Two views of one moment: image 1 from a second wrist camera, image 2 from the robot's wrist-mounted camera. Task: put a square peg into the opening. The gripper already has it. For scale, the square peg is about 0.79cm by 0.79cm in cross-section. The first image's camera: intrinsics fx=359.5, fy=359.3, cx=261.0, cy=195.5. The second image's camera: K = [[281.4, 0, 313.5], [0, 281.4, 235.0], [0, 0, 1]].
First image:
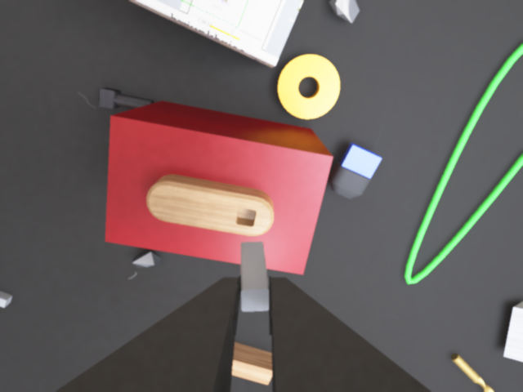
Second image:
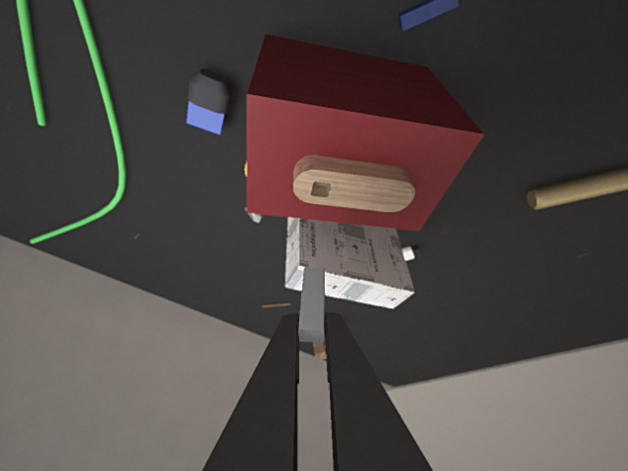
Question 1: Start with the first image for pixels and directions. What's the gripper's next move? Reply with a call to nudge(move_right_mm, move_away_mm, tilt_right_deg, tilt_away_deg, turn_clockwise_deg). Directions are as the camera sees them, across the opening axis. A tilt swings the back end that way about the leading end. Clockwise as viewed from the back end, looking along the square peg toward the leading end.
nudge(-3.8, 5.8, -5, -5, 11)
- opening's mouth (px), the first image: (246, 217)
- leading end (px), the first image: (252, 251)
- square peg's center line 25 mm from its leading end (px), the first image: (255, 300)
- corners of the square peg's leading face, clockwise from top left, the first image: (240, 242), (263, 241), (263, 260), (240, 261)
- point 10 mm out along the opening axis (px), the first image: (244, 226)
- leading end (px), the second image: (314, 274)
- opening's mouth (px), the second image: (320, 189)
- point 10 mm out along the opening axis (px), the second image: (322, 204)
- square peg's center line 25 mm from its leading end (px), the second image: (311, 335)
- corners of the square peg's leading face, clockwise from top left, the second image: (303, 266), (325, 267), (324, 280), (304, 280)
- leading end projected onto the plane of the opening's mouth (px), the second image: (311, 198)
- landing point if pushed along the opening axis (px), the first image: (255, 206)
